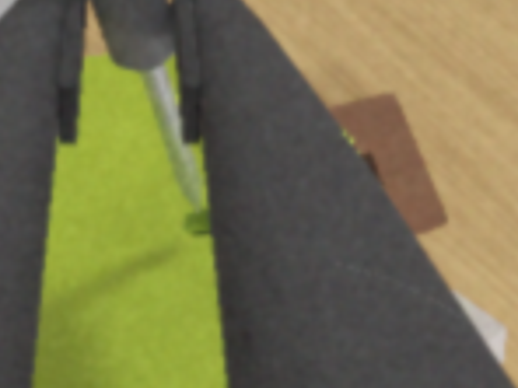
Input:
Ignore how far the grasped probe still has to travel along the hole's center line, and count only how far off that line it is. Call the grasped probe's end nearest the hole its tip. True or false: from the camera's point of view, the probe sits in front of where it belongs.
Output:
True
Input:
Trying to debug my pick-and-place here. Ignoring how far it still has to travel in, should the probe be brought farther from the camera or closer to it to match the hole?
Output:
Farther
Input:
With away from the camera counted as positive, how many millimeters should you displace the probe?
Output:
2.9 mm
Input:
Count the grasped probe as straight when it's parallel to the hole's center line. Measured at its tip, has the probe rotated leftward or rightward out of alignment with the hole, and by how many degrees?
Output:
Rightward, 8°
